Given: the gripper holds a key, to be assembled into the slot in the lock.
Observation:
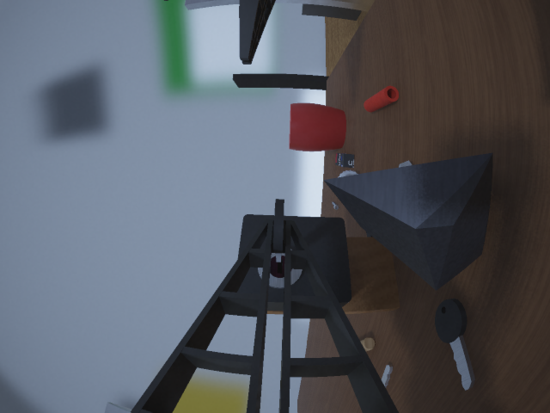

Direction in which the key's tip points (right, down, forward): [0.01, 0.60, 0.80]
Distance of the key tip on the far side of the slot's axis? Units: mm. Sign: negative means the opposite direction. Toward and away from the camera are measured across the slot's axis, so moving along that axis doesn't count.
2.3
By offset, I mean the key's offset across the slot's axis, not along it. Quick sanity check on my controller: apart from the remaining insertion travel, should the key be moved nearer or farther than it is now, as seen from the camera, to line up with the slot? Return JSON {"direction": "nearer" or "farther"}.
{"direction": "nearer"}
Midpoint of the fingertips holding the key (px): (279, 224)
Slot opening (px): (279, 266)
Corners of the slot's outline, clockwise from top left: (277, 259), (282, 259), (282, 273), (277, 273)
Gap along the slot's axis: 5.3 mm
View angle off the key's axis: 22°
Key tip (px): (278, 259)
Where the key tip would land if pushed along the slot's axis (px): (278, 262)
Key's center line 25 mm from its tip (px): (278, 240)
